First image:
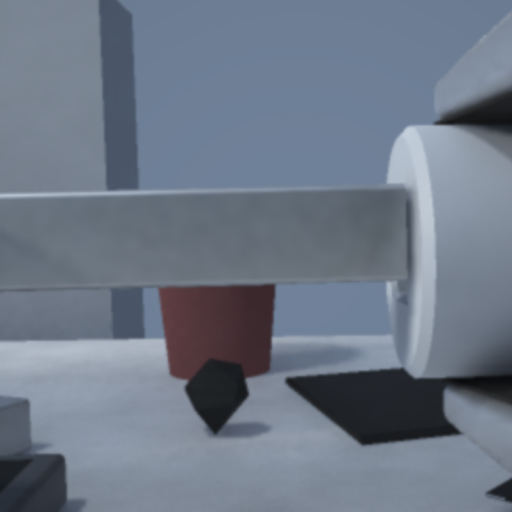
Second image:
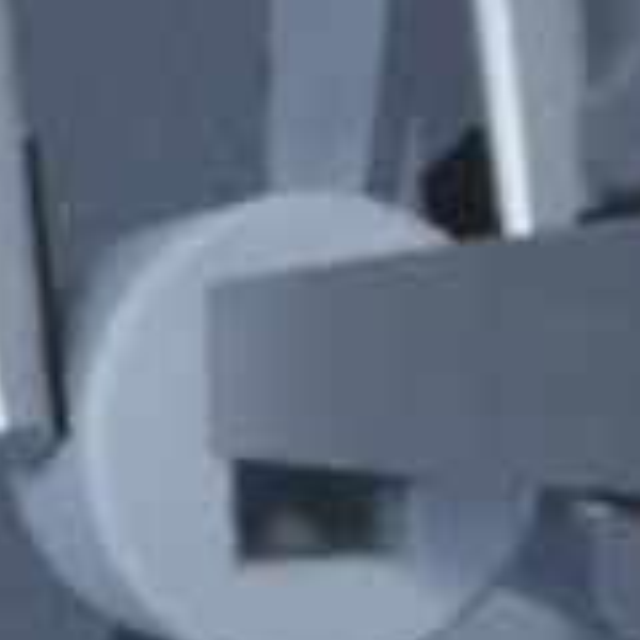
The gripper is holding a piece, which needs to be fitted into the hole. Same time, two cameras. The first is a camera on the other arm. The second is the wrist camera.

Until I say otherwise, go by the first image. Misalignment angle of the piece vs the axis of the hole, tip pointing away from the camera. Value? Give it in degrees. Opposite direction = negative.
0
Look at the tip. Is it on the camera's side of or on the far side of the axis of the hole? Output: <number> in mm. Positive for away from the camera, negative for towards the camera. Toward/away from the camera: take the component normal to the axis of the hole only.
-9.1
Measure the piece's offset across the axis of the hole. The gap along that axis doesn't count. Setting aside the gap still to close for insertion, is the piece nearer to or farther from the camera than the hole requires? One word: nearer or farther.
nearer
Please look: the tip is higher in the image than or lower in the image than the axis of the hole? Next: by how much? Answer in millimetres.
higher, 3.2 mm
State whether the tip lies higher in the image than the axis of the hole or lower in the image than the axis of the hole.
higher
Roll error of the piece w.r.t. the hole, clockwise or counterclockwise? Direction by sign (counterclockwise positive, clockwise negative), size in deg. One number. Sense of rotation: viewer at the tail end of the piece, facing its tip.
0
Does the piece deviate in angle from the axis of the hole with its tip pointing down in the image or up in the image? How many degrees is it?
0°
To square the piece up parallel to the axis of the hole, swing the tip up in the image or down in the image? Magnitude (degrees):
0°
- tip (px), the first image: [398, 232]
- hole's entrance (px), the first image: [398, 251]
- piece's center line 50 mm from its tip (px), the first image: [88, 240]
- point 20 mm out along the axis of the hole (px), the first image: [283, 254]
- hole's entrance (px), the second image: [325, 470]
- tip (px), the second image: [290, 366]
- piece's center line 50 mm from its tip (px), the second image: [540, 358]
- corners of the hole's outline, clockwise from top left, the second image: [237, 383], [406, 378], [412, 555], [243, 564]
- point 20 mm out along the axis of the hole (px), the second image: [412, 478]
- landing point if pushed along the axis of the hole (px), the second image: [286, 366]
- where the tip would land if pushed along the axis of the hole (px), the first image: [406, 232]
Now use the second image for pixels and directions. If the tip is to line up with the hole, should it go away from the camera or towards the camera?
away
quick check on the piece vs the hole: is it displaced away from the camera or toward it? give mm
toward the camera, 3.9 mm
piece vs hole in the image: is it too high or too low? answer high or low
high
